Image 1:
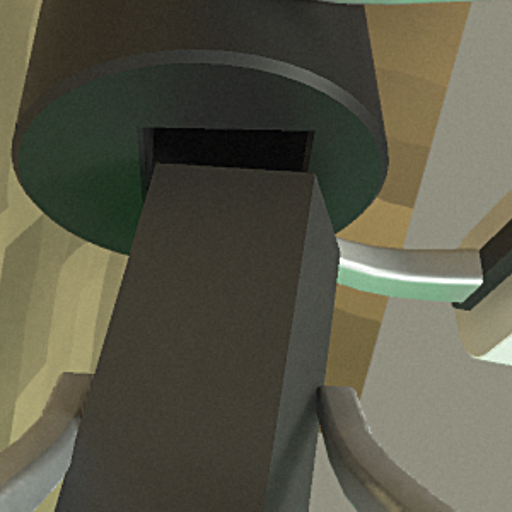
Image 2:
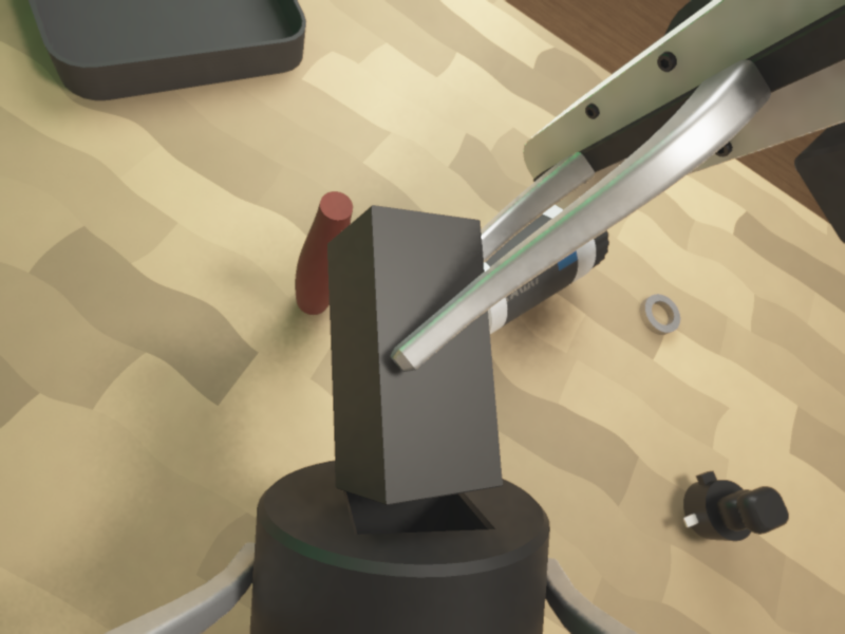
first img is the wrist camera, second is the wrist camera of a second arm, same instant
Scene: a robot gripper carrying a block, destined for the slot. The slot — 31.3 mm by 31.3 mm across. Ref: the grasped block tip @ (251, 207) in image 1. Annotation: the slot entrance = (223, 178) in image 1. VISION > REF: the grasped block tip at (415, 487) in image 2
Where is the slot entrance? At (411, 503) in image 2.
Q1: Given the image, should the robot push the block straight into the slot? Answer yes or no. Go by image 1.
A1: No. Swing the block's tail end 11.9° right and 4.1° closer to the camera, pivoting on its tip. Twist it 15.5° clockwise, as seen from its tail end. Move the block 6 mm left and 1 mm closer to the camera. Then guide it straight in.
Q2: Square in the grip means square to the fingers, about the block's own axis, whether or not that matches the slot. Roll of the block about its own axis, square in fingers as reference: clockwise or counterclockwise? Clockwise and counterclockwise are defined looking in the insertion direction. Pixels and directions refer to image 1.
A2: Counterclockwise
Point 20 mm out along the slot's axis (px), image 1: (223, 271)
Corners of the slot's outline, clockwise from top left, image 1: (142, 130), (309, 133), (294, 220), (148, 216)
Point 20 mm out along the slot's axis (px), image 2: (416, 426)
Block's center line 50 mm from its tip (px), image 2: (403, 290)
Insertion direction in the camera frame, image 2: [-0.06, 1.00, 0.02]
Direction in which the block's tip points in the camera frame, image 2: [0.06, 0.98, -0.16]
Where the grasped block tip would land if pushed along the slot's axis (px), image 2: (413, 512)
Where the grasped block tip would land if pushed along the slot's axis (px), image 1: (250, 180)
